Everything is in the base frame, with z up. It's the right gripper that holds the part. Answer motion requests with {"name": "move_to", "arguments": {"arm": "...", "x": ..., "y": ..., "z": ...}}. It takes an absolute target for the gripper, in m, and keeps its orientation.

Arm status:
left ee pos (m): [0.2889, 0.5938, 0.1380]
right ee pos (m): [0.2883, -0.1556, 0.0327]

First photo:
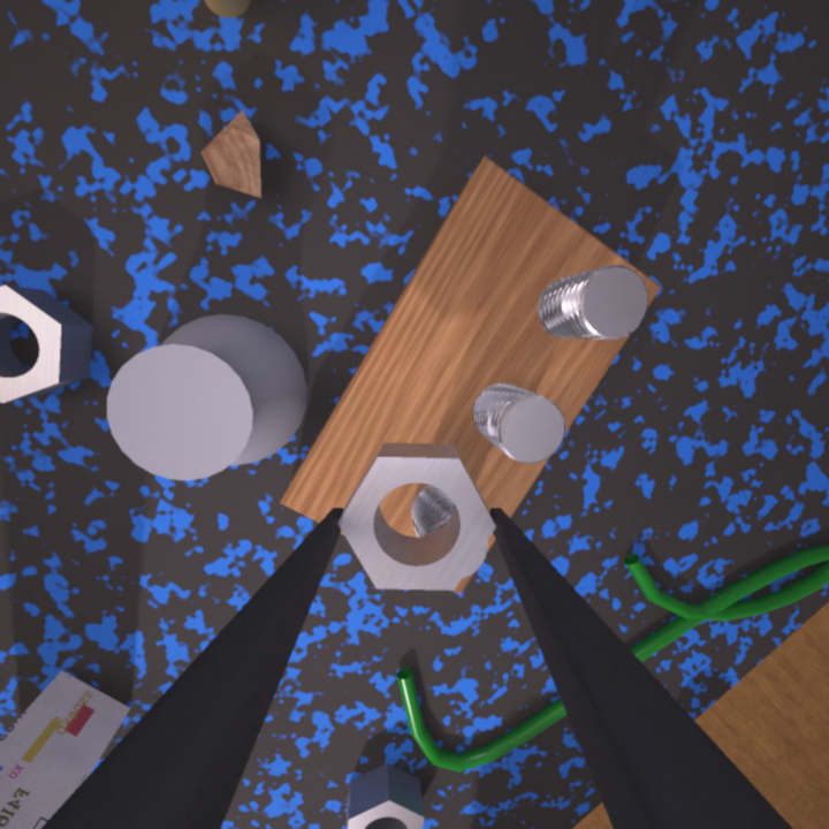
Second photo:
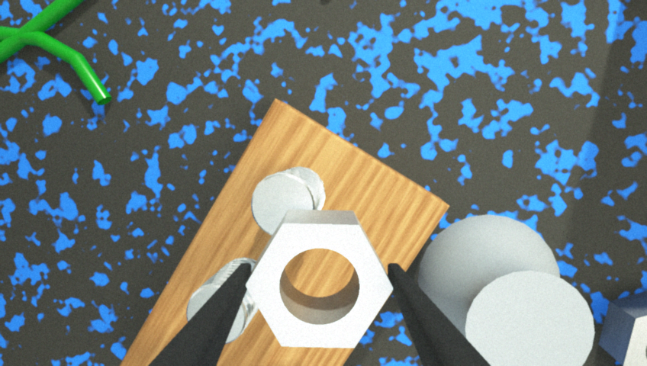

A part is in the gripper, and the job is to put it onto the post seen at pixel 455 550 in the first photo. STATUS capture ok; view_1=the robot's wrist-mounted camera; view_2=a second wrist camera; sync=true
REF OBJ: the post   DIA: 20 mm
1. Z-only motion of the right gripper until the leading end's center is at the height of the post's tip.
{"name": "move_to", "arguments": {"arm": "right", "x": 0.2883, "y": -0.1556, "z": 0.0305}}
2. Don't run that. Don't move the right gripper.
{"name": "move_to", "arguments": {"arm": "right", "x": 0.2883, "y": -0.1556, "z": 0.0327}}
